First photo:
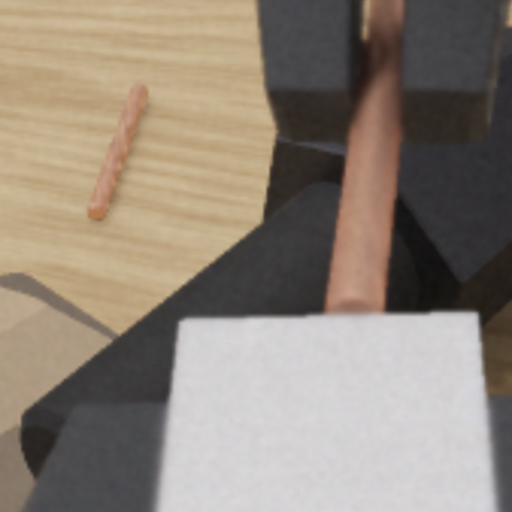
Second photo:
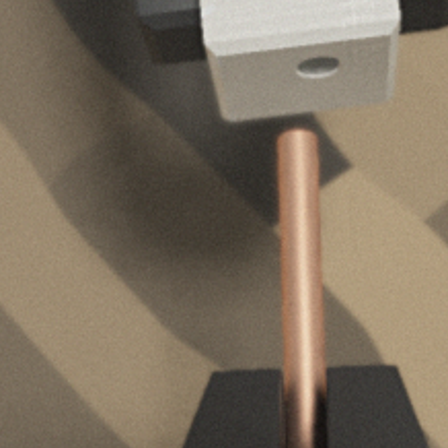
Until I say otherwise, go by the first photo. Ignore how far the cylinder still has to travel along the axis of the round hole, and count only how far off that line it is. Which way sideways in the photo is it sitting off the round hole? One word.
right
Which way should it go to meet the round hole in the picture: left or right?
Left
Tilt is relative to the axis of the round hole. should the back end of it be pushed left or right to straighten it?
left
